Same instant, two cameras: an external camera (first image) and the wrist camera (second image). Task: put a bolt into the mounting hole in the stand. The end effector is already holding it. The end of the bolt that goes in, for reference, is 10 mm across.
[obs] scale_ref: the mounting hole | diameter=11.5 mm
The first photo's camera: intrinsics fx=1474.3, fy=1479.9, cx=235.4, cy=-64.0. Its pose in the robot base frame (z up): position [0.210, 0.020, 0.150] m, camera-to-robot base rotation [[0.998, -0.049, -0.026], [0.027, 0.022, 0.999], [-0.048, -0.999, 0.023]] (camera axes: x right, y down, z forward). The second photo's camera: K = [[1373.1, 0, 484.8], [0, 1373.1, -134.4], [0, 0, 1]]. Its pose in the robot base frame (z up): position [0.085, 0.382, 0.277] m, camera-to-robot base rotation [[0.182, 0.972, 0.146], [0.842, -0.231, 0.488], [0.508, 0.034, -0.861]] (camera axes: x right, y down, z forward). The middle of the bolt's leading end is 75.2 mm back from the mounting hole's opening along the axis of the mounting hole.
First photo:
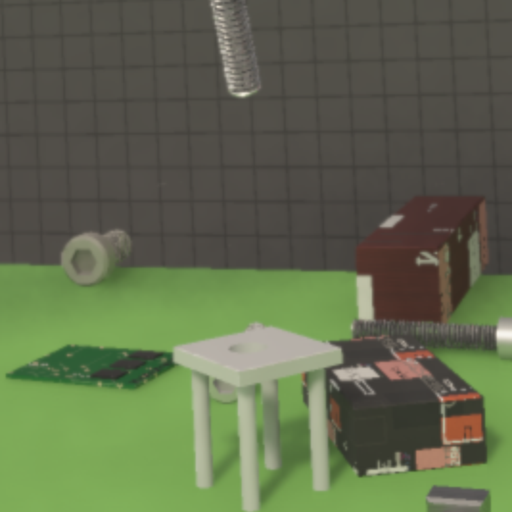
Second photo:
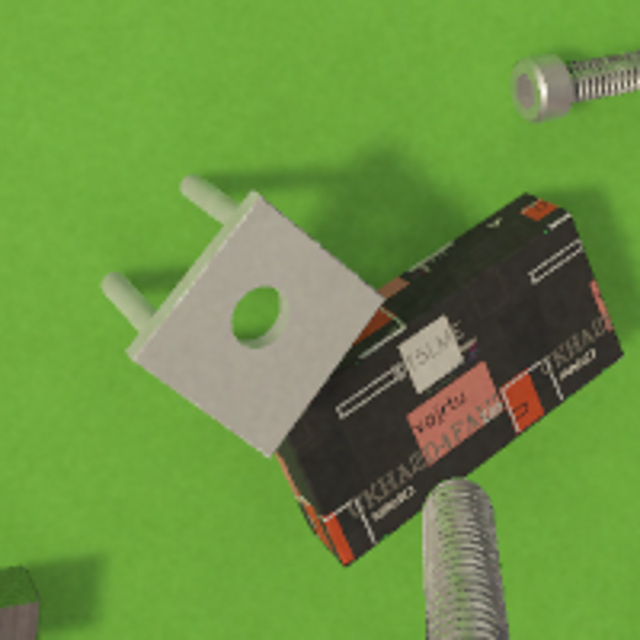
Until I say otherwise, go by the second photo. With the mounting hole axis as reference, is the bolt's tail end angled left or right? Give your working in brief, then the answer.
Tip at [457, 511]
20 mm back along its center line: [463, 591]
If it were straight, that would be at [535, 581]
The difference has a component of 66.2 px left
At about 7.25 px/mm, that's 66.2 / 7.25 = 9.1 mm
Its tail end leans asin(9.1 / 20) = 27° that way, so its tip points right
Answer: left
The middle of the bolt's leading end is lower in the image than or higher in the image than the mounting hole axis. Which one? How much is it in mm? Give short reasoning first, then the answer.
Tip at [457, 511], mounting hole at [260, 317]
Gap along the axis ≈ 75.2 mm
Pushed straight in, it lands at [258, 333]
Its miss has a component of 15.6 px down in the image
Scale that way ≈ 5.33 px/mm
Offset = 15.6 / 5.33 = 2.9 mm
Answer: lower, 2.9 mm
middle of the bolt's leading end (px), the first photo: [244, 87]
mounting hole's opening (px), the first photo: [248, 347]
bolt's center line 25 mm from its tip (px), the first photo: [230, 12]
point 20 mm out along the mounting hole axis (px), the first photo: [244, 278]
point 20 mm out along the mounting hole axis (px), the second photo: [303, 354]
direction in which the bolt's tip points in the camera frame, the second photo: [-0.06, -0.02, 1.00]
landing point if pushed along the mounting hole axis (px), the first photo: [257, 348]
